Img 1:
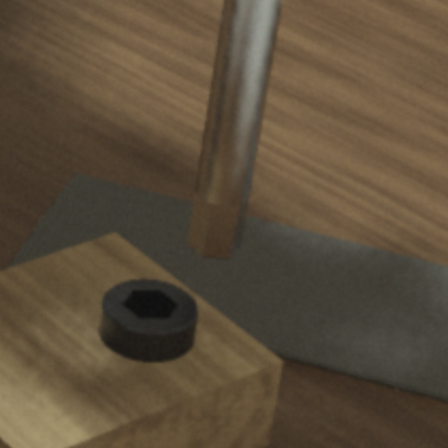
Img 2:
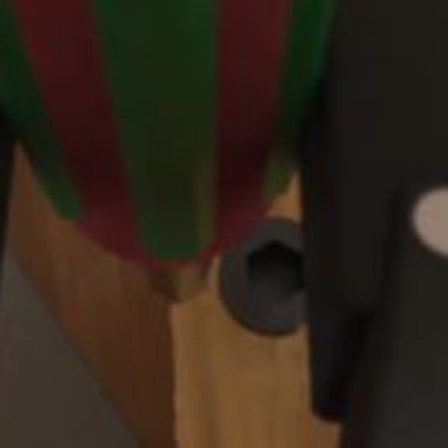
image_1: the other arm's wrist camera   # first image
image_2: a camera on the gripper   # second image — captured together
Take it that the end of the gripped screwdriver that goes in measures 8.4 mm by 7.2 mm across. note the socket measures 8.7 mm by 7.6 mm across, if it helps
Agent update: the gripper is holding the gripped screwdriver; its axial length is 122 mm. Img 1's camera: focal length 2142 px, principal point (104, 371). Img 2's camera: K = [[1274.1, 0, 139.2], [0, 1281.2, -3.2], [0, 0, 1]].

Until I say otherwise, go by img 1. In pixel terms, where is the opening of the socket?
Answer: (150, 304)

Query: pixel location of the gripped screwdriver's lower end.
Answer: (213, 247)

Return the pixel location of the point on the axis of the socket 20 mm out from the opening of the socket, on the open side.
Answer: (164, 191)

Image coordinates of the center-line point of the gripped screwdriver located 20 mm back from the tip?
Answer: (232, 133)

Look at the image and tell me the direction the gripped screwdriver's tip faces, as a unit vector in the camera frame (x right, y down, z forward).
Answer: [-0.11, 0.81, 0.57]

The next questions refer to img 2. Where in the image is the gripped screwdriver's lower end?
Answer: (179, 273)

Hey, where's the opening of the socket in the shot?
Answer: (276, 271)

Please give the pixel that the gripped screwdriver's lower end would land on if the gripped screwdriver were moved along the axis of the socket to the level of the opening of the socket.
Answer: (179, 283)

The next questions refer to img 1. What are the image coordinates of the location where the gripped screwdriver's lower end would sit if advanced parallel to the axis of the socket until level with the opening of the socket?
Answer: (209, 278)

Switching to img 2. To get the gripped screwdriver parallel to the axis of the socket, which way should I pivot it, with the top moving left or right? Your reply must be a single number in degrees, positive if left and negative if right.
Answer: -1.5

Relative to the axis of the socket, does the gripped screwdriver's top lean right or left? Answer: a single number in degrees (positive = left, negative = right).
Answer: 1.5

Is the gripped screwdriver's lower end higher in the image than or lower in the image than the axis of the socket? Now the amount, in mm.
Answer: 1 mm lower

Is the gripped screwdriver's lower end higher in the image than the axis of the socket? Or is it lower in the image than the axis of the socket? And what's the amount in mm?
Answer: 1 mm lower
